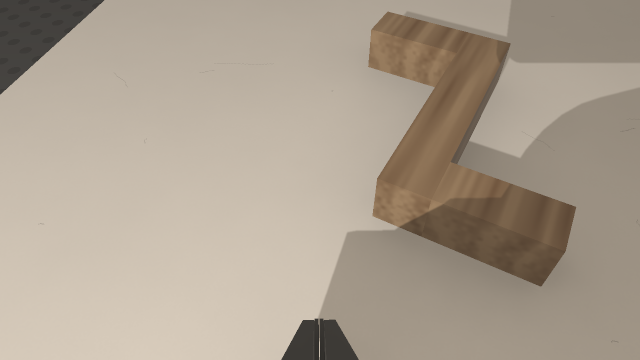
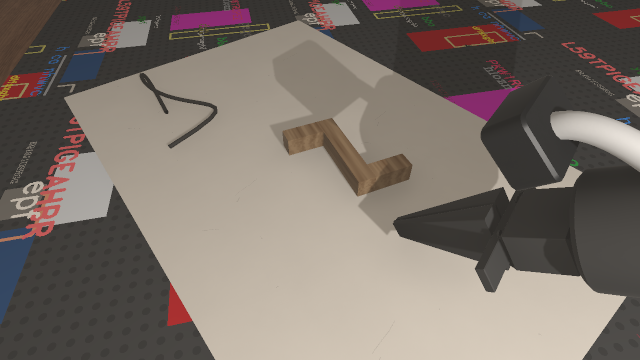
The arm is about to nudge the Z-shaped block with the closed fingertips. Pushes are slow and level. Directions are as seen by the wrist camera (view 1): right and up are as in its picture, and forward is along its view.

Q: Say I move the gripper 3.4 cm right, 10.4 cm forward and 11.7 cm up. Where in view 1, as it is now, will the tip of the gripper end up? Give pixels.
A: (390, 21)

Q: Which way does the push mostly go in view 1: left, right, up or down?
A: up

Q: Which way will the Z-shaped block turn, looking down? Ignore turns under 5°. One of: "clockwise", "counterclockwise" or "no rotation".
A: clockwise

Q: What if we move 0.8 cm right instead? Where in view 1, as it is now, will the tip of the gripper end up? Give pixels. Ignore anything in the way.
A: (349, 342)

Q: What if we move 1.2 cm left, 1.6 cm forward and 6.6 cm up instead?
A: (277, 94)
